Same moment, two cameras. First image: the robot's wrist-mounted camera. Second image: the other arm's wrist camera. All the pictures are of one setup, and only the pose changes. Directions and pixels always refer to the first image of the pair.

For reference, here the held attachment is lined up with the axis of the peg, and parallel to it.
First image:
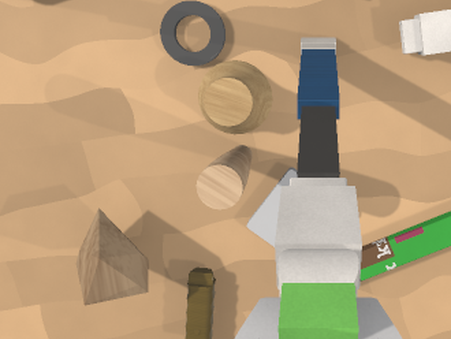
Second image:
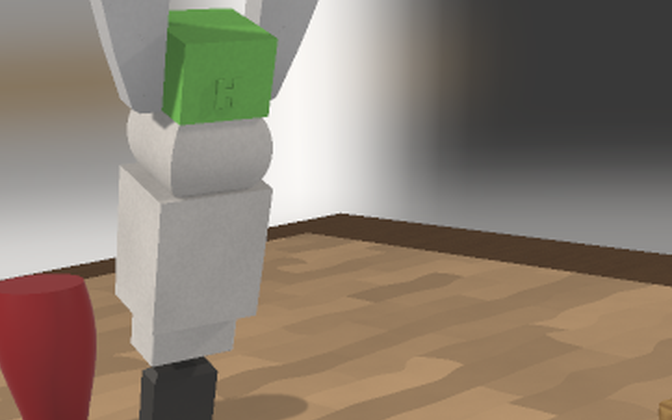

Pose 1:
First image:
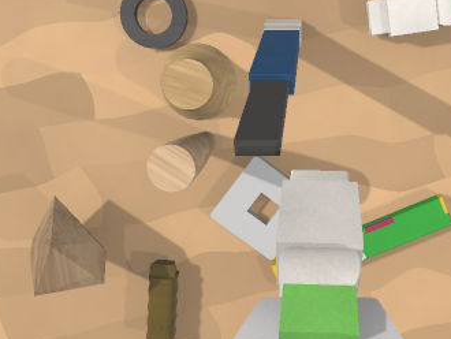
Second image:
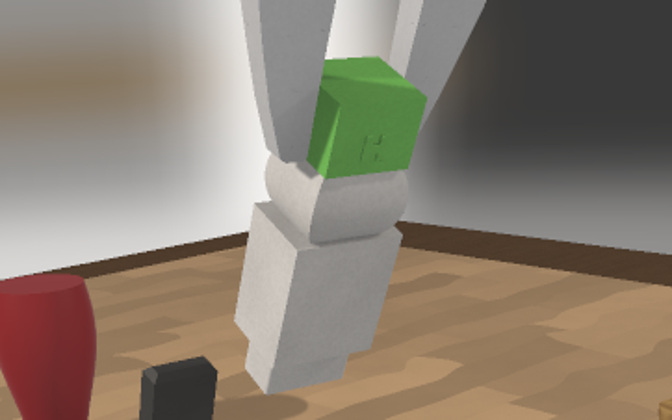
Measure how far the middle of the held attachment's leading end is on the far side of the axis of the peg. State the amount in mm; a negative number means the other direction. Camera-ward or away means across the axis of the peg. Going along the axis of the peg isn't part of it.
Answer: 10.0
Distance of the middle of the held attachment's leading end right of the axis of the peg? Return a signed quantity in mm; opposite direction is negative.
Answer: 23.3
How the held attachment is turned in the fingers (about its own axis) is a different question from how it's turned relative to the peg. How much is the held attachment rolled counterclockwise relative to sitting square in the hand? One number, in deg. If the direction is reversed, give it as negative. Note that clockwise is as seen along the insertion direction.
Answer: -2
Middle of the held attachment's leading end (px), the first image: [319, 181]
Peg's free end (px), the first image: [256, 150]
